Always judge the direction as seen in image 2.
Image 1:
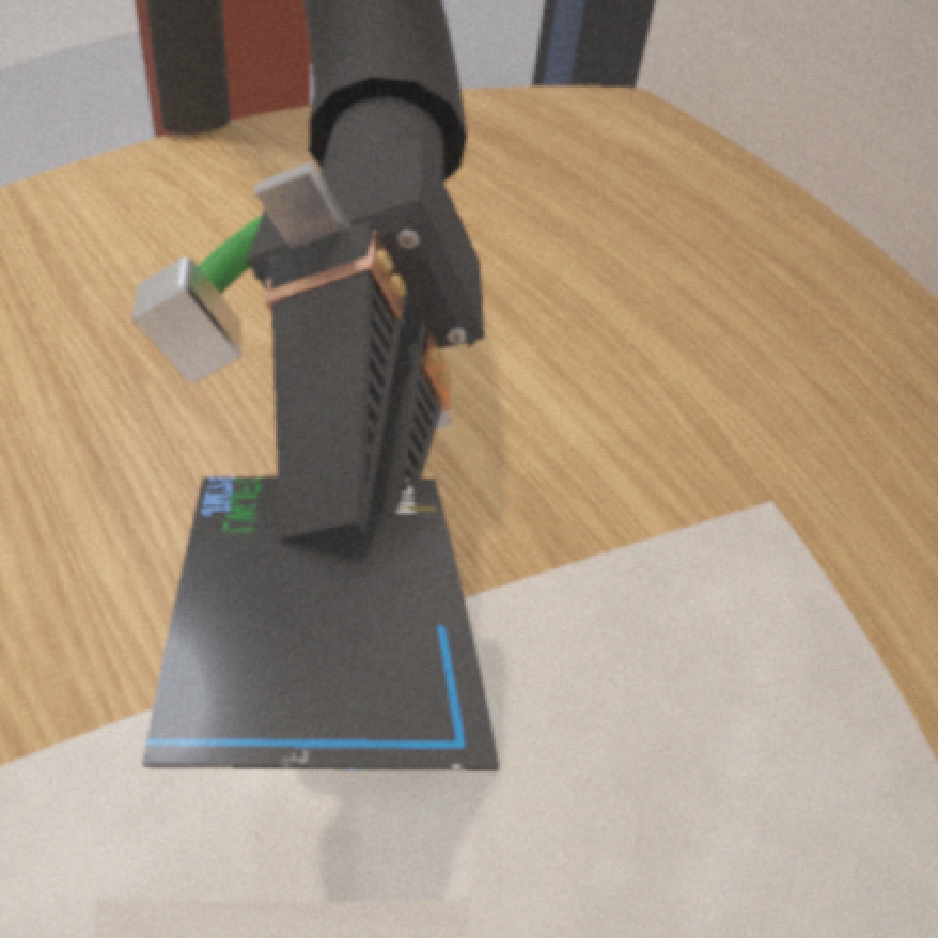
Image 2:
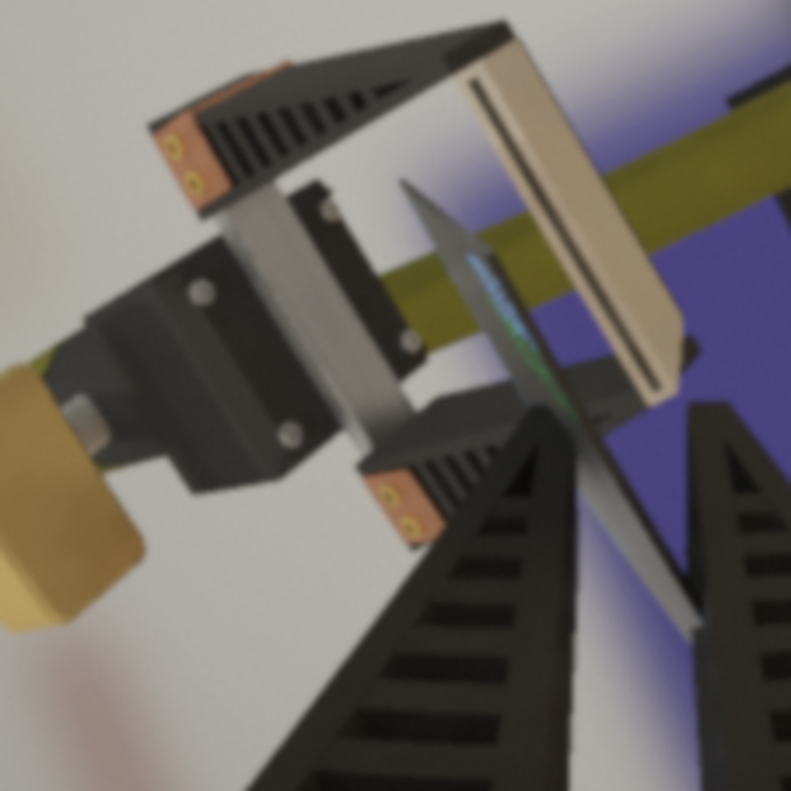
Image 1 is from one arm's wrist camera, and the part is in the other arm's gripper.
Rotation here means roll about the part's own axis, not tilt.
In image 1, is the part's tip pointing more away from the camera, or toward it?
toward

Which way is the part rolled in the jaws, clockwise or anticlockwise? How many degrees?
anticlockwise, 28°

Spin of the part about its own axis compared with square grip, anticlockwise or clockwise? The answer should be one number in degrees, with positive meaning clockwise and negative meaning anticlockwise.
-28
